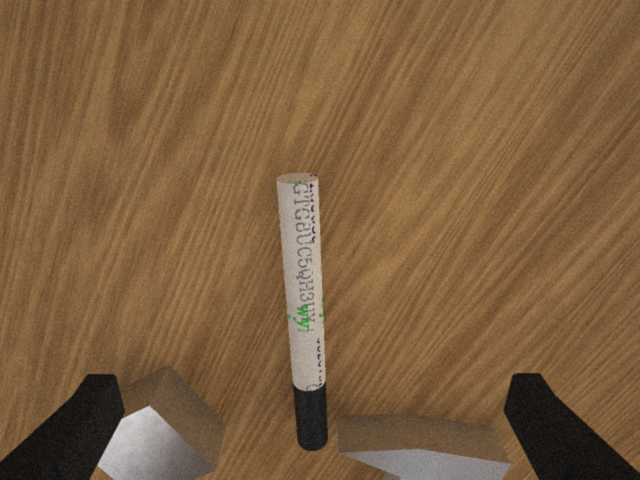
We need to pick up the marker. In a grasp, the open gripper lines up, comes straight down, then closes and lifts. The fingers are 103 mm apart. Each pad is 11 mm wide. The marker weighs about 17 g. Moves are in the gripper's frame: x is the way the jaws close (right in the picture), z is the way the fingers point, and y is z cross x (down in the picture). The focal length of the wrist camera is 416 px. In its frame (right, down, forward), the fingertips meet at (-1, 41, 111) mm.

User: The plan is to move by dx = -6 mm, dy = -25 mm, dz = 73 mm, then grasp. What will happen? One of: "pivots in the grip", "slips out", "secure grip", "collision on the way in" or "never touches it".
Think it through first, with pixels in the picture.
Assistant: Open fingertips: (171, 210) and (427, 211)
Their height above the table: 6 mm
Way in: clear.
The fingers overlap it by 10 mm from their tips.
Width at the pads: 15 mm
Once gripped, the pads press on it head-on.
Weight: about 17 g
Center of mass: (306, 328), 56 mm horizontally from the middle of where it's gripped
The pads can hold that.
Answer: secure grip

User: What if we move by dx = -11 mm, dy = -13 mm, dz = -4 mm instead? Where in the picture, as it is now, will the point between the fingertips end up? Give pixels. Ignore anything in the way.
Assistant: (270, 365)

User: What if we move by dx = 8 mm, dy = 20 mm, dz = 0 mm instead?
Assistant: (343, 444)
